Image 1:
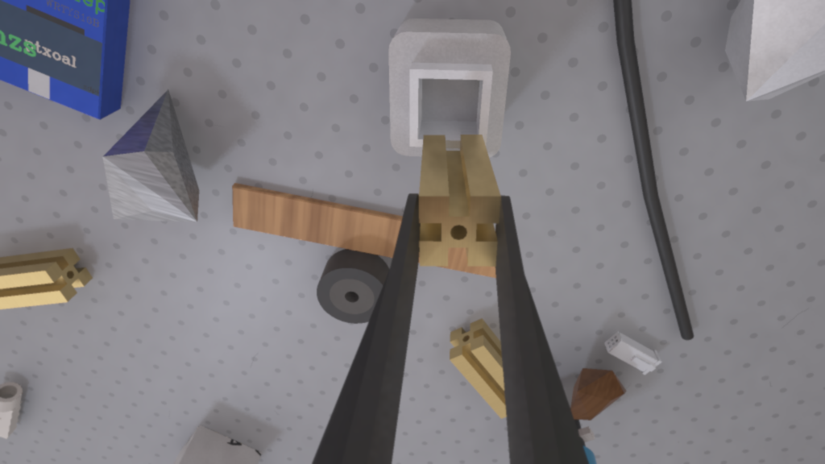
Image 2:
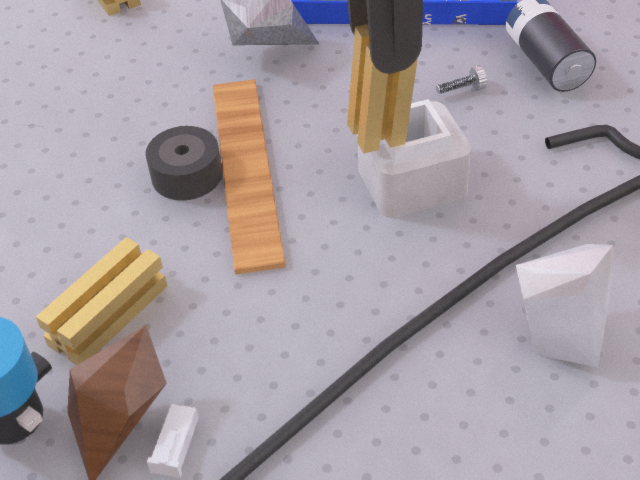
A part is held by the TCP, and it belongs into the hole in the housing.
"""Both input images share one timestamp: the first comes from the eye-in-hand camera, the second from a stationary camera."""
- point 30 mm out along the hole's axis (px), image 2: x=413, y=70
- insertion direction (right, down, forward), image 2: [0.05, 0.67, 0.74]

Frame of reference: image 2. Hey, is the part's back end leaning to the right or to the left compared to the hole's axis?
right

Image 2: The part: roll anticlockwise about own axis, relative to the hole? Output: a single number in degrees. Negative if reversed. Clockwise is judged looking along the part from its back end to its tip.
2
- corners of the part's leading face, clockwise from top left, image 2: x=346, y=124, x=388, y=115, x=405, y=144, x=363, y=153

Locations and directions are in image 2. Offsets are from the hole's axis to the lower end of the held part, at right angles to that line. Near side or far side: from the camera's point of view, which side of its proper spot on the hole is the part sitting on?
Near side
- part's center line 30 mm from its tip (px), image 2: x=381, y=81
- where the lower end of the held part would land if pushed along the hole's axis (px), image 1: x=452, y=160
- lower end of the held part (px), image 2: x=375, y=134
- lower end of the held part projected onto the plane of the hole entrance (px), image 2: x=376, y=136
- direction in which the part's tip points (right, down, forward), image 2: [-0.04, 0.66, 0.75]
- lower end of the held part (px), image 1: x=452, y=162
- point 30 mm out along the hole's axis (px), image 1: x=447, y=144
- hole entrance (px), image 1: x=449, y=110
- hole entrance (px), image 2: x=412, y=124

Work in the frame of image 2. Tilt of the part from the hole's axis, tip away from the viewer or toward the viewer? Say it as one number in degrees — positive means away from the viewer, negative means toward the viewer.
0

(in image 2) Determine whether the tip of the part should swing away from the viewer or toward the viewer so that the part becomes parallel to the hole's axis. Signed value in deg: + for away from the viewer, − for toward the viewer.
0
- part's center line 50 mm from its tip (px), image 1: x=458, y=226

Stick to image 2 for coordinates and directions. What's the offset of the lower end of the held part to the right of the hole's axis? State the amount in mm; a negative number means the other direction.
-16.1

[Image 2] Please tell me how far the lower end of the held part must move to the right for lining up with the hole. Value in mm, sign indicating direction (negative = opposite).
16.1

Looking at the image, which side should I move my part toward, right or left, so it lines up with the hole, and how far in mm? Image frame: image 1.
Left, 1.8 mm

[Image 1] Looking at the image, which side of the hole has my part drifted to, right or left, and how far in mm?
Right, 1.8 mm
